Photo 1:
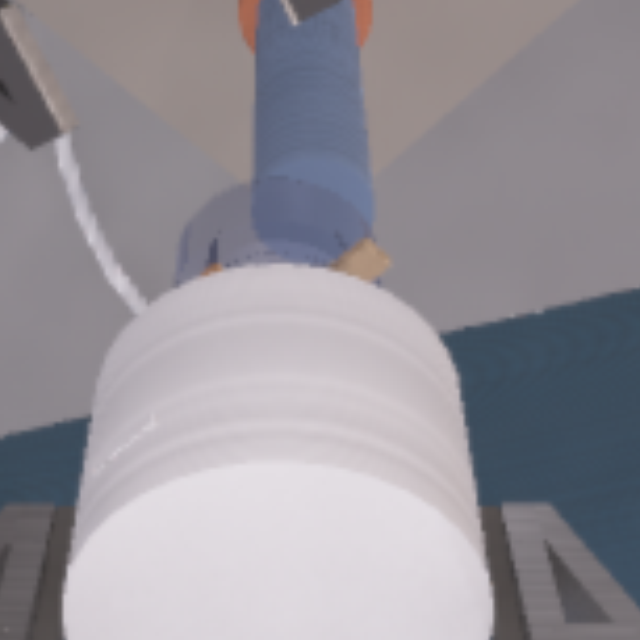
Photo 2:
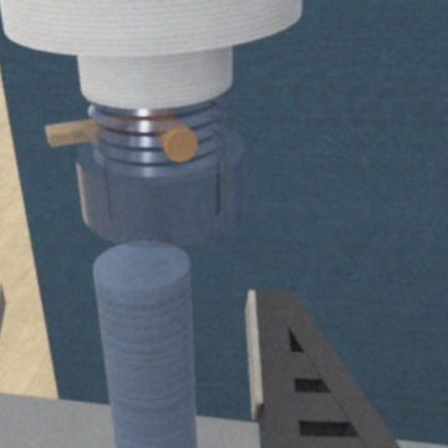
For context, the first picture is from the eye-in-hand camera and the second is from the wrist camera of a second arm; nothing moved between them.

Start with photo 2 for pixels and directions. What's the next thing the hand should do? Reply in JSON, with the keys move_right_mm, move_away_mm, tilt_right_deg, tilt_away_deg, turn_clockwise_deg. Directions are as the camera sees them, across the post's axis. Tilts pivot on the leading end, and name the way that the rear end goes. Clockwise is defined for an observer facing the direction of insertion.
{"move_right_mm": -4.4, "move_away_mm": 1.8, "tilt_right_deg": 0, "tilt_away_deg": 0, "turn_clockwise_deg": 0}
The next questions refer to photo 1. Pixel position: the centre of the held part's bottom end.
(277, 264)
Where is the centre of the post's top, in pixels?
(313, 212)
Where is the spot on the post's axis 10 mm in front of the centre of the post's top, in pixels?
(314, 255)
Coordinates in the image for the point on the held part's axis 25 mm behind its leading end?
(277, 391)
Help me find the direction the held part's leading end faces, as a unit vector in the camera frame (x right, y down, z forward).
[0.01, -0.57, 0.82]
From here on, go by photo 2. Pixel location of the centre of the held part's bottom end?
(164, 208)
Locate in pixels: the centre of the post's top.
(141, 264)
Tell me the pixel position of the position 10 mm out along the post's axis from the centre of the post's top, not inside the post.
(136, 210)
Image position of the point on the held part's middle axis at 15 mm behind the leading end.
(158, 116)
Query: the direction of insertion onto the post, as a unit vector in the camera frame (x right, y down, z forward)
[0.05, 0.83, 0.56]
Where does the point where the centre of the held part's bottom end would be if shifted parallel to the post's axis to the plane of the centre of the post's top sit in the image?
(167, 267)
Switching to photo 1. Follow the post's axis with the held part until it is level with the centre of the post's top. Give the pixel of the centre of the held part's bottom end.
(277, 218)
